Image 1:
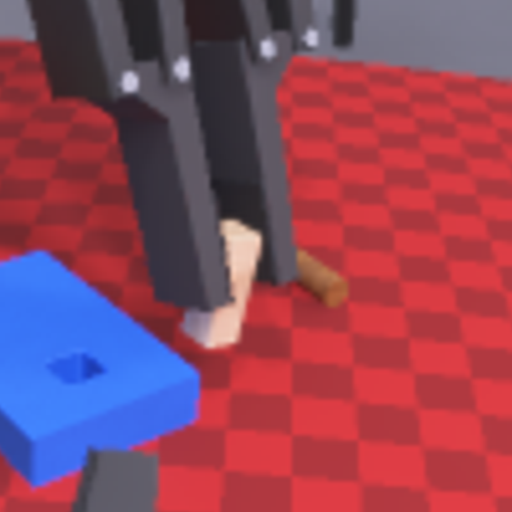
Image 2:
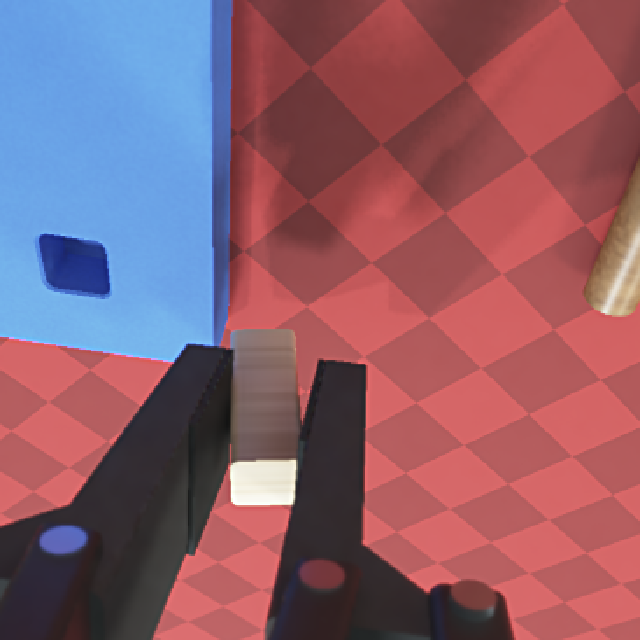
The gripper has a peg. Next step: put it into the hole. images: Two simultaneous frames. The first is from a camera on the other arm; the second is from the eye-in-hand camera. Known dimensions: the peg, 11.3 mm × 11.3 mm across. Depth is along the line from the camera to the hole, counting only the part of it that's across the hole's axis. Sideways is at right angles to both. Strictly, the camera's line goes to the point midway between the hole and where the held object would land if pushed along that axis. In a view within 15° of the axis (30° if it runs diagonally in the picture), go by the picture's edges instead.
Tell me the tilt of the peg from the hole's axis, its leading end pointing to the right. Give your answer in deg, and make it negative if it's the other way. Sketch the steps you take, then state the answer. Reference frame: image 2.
Leading end at [262, 352]
20 mm back along its center line: [265, 436]
If it were straight, that would be at [242, 434]
The difference has a component of 22.0 px to the right
At about 6.06 px/mm, that's 22.0 / 6.06 = 3.6 mm
Its back end leans asin(3.6 / 20) = 10° that way, so its leading end points to the left
So: -10
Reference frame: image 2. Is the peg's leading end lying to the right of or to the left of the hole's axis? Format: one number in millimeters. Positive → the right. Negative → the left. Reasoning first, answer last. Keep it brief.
Leading end at [262, 352], hole at [74, 266]
Gap along the axis ≈ 3.3 mm
Pushed straight in, it lands at [265, 340]
Its miss has a component of 205.1 px to the right
Scale that way ≈ 5.72 px/mm
Offset = 205.1 / 5.72 = 35.9 mm
So: 35.9
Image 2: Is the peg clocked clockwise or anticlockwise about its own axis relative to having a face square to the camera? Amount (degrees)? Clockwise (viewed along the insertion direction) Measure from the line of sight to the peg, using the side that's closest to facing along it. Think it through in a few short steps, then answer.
Across its leading end, its midline runs from [231, 352] to [294, 351]
Square to the camera, that would run from [231, 353] to [294, 351]
So it's rolled about 1° clockwise
So: Clockwise, 1°
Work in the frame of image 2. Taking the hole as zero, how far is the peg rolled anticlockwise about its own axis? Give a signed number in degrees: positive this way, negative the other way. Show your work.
Across its leading end, its midline runs from [231, 352] to [294, 351]
Matched to the hole, that would run from [231, 351] to [294, 352]
So it's rolled about 2° anticlockwise
So: 2
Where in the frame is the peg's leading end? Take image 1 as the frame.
[209, 334]
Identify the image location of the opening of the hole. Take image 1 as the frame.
[75, 366]
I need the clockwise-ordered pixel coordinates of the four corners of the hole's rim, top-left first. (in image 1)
[43, 362], [82, 348], [108, 370], [68, 385]
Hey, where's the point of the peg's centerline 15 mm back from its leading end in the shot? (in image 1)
[221, 283]
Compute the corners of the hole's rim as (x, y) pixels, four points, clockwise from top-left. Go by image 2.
[35, 234], [104, 243], [110, 297], [46, 288]
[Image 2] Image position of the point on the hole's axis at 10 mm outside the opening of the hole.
[55, 303]
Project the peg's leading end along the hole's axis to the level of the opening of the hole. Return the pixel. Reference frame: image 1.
[208, 345]
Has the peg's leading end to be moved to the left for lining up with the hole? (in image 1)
Yes
